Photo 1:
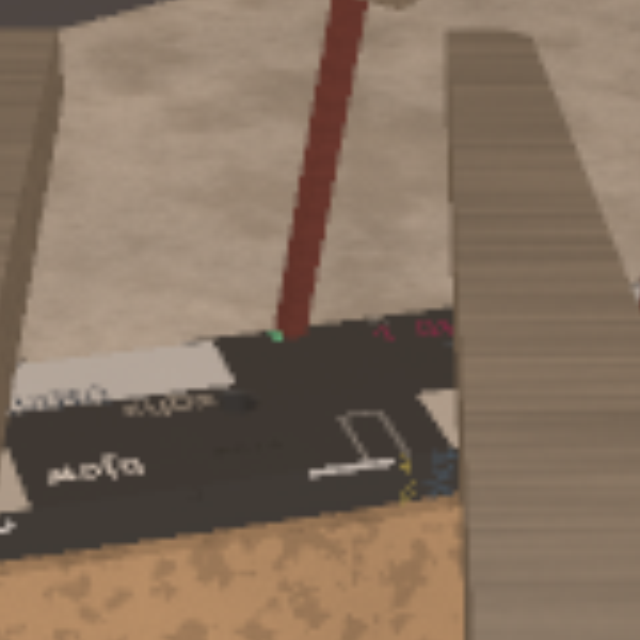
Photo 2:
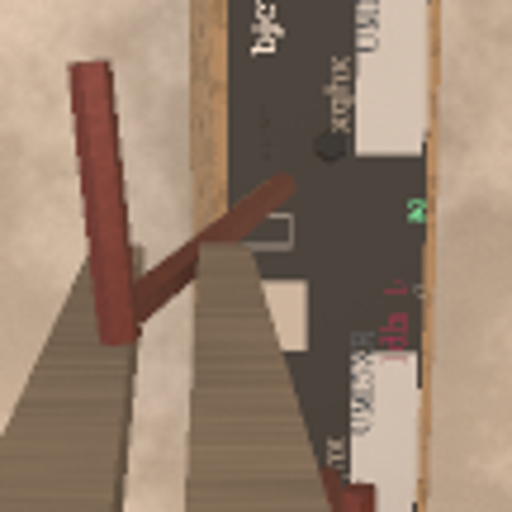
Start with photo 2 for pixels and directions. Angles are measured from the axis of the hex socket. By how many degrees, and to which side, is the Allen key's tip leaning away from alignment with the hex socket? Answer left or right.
14 degrees, right
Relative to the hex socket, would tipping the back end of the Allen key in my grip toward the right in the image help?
Yes
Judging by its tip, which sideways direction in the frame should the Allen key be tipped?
Left
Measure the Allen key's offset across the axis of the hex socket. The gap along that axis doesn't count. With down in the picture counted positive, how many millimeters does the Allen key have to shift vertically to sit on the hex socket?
-3.5 mm
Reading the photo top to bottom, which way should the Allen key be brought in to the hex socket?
Toward the top
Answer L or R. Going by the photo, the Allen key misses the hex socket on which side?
L
